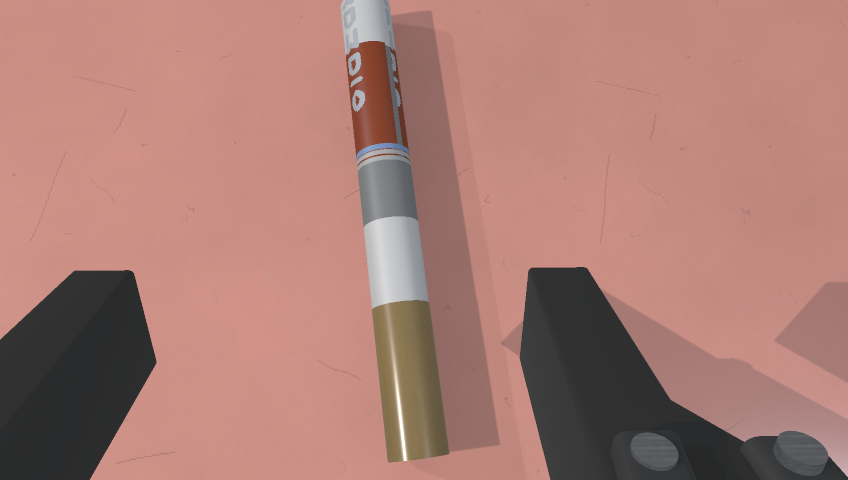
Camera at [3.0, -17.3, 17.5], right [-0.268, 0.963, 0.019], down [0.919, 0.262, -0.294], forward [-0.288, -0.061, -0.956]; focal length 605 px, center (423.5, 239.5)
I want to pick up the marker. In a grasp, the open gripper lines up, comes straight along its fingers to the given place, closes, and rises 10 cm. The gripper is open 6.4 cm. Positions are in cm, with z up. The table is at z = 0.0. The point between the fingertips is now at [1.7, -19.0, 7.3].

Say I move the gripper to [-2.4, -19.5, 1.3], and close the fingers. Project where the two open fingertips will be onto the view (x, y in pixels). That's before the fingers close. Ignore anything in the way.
[276, 212] and [503, 211]

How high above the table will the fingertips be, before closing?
1.3 cm

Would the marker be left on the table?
No

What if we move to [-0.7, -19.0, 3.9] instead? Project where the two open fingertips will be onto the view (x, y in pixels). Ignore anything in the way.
[248, 245] and [520, 243]

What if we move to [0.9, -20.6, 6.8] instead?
[93, 259] and [446, 257]

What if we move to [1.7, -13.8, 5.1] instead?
[439, 409] and [757, 405]
